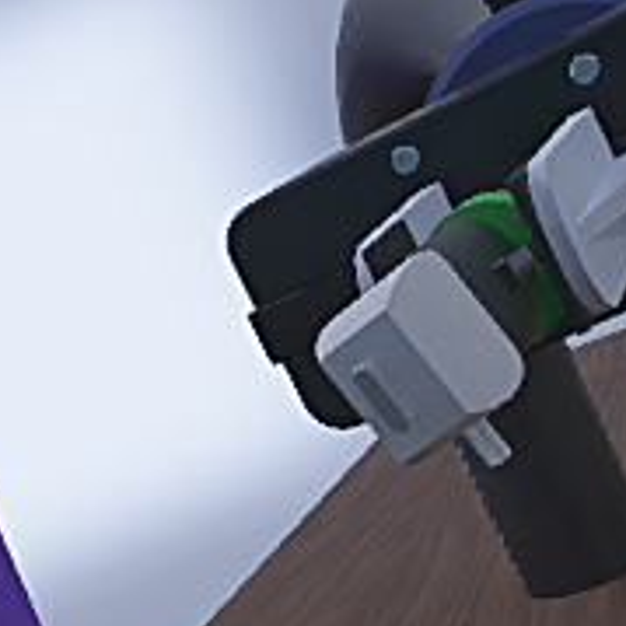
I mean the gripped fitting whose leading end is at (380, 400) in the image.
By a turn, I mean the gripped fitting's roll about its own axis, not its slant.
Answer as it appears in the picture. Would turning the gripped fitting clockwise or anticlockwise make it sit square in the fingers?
Clockwise
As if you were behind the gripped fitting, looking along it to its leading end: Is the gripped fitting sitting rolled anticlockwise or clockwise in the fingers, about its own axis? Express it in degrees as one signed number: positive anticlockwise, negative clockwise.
-13
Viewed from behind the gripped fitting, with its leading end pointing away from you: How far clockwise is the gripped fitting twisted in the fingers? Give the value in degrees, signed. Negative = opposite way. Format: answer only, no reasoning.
13
